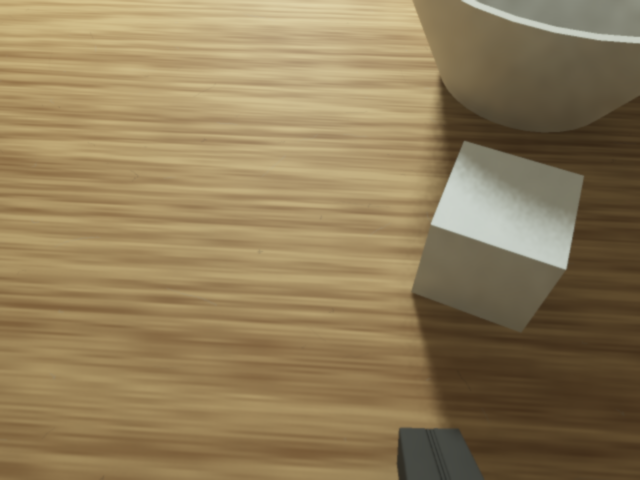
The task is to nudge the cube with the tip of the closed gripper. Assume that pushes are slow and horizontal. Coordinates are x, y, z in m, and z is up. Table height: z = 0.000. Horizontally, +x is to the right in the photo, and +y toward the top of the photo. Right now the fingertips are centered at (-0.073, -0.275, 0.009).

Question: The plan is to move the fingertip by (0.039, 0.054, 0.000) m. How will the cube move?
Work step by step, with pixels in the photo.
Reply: The push goes from (427, 447) to (519, 287).
In the photo, it goes mostly up.
The center of mass is at (492, 237). Projected to the push's height, it's at (484, 255).
The push's line passes right of the center of mass.
Pushing up, right of the center of mass, turns it counterclockwise.
Answer: It slides, and turns counterclockwise by about 25° (seen from above).
